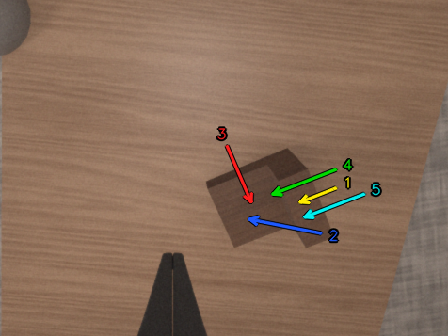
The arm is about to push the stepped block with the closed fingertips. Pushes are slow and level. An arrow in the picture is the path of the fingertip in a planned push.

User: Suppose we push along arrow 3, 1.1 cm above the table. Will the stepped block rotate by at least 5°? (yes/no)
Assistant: yes
